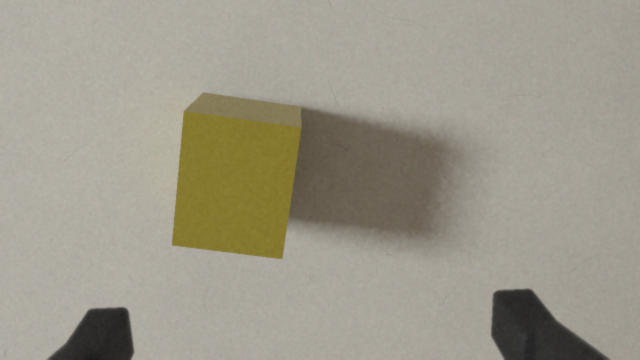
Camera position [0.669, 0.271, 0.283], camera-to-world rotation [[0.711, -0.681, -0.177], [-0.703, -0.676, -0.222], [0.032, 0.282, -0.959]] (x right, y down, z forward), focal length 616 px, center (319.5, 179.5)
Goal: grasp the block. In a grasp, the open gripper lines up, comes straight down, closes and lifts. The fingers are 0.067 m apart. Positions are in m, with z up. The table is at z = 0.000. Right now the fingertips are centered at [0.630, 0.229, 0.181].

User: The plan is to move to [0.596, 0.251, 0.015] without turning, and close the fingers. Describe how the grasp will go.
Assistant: A finger hits the block on the way in.

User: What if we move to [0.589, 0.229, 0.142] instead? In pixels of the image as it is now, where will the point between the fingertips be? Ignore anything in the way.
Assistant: [197, 347]

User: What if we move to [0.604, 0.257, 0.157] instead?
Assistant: [136, 264]
